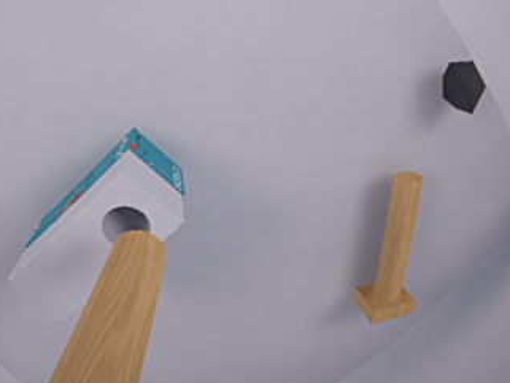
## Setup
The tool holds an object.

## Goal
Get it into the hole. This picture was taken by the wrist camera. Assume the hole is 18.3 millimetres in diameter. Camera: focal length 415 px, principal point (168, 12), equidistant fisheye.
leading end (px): (139, 252)
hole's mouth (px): (125, 227)
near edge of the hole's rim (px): (129, 206)
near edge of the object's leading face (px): (142, 230)
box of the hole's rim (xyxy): [101, 206, 150, 247]
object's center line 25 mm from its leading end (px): (123, 299)
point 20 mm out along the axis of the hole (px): (120, 254)
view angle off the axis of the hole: 28°
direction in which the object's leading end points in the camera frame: [0.10, 0.02, 1.00]
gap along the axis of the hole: 24.4 mm
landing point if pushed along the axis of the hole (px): (142, 219)
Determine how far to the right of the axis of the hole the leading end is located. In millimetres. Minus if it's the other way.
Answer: 5.7
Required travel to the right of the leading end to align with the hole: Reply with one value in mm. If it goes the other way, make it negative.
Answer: -5.7
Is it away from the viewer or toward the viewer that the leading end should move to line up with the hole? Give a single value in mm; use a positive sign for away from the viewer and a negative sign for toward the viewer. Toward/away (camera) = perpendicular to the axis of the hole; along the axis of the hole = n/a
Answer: 4.7
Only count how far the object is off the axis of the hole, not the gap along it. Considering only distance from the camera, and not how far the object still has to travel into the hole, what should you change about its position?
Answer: Move it farther from the camera
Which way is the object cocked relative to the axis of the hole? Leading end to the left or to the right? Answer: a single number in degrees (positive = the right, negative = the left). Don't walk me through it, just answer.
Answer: 6
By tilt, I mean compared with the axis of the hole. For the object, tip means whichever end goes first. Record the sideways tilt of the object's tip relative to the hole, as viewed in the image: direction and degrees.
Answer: Right, 6°
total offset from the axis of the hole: 7.3 mm
